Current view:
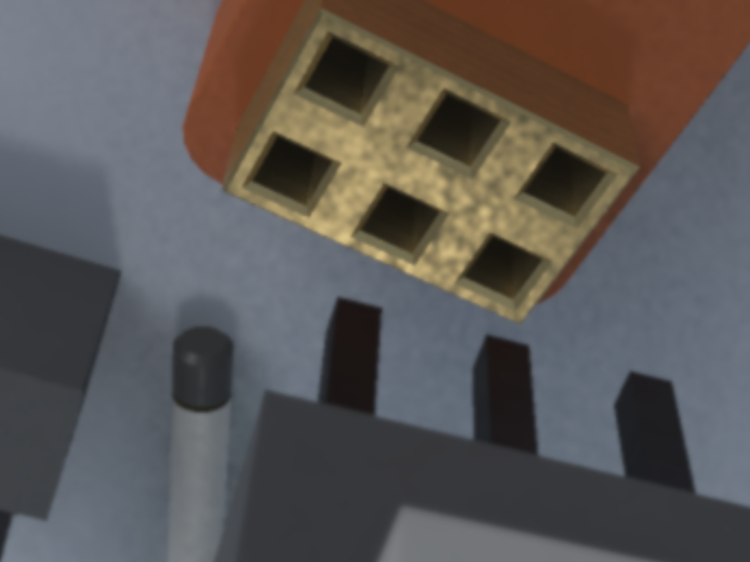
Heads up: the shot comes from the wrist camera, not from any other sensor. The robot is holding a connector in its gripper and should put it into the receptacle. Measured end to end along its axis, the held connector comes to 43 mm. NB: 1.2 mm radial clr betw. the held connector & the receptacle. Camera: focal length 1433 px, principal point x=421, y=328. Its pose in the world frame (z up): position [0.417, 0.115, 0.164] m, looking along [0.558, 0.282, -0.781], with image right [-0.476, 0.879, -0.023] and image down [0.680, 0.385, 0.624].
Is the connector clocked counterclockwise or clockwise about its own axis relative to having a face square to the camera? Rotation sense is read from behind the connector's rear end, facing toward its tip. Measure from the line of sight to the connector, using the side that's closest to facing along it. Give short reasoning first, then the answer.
Across its tip, its midline runs from x=312, y=373 to x=636, y=453
Square to the camera, that would run from x=307, y=418 to x=647, y=409
So it's rolled about 19° clockwise
=> clockwise
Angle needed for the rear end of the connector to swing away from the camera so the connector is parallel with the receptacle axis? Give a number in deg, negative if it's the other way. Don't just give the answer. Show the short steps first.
Tip at x=477, y=414
10 mm back along its center line: x=479, y=496
If it were straight, that would be at x=478, y=502
The difference has a component of 6.0 px toward the camera
At about 9.35 px/mm, that's 6.0 / 9.35 = 0.6 mm
Its rear end leans asin(0.6 / 10) = 3° that way, so its tip points away from the camera
=> 3
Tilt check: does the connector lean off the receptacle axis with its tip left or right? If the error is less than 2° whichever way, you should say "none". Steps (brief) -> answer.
Tip at x=477, y=414
10 mm back along its center line: x=479, y=496
If it were straight, that would be at x=478, y=502
The difference has a component of 1.2 px right
At about 13.24 px/mm, that's 1.2 / 13.24 = 0.1 mm
Its rear end leans asin(0.1 / 10) = 1° that way, so its tip points left
=> none
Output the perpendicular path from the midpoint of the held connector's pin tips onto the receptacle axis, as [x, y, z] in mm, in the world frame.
[0.6, -4.9, 0.0]
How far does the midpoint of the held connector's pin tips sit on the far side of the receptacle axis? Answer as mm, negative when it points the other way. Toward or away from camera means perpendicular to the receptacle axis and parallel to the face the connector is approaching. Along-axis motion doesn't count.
1.8
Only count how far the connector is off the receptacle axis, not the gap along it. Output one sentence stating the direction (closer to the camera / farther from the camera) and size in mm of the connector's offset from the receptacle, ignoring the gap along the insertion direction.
The connector is 1.8 mm farther from the camera.
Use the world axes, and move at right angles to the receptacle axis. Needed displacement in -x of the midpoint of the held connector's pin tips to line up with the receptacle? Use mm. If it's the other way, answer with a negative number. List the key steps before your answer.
Move right ≈ -4.6 mm, along [-0.48, 0.88, 0.00]
Move away from the camera ≈ -1.8 mm, along [0.88, 0.48, 0.00]
x: -4.6 × -0.48 + -1.8 × 0.88 = 0.6 mm
=> -0.6
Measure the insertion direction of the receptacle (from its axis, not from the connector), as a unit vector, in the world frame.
[0.00, 0.00, -1.00]
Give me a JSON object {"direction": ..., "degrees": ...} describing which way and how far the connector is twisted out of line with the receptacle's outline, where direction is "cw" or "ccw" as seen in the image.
{"direction": "ccw", "degrees": 12}
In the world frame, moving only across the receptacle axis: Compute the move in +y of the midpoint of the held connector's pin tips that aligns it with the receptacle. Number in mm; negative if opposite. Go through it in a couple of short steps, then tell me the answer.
Move right ≈ -4.6 mm, along [-0.48, 0.88, 0.00]
Move away from the camera ≈ -1.8 mm, along [0.88, 0.48, 0.00]
y: -4.6 × 0.88 + -1.8 × 0.48 = -4.9 mm
=> -4.9
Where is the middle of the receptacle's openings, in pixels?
x=428, y=181
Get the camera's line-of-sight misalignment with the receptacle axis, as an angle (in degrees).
33°
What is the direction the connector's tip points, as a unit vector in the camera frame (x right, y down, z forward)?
[0.01, -0.57, 0.82]
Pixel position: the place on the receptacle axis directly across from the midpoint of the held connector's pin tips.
x=420, y=396
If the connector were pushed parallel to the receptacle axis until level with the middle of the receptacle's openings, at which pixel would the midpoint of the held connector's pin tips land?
x=474, y=197
